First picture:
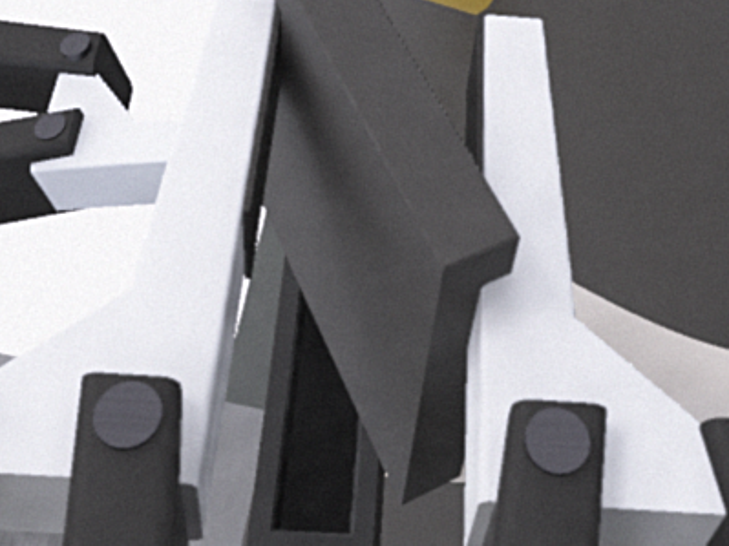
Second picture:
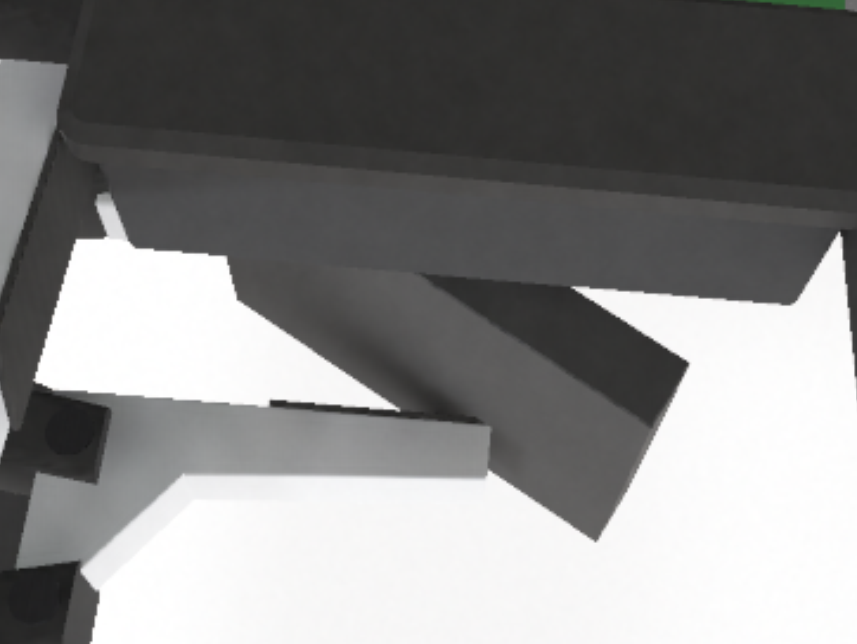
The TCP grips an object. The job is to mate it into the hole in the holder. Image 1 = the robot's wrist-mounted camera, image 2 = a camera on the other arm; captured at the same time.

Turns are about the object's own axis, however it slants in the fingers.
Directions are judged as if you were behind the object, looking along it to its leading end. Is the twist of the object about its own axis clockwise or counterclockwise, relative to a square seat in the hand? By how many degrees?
Counterclockwise, 29°
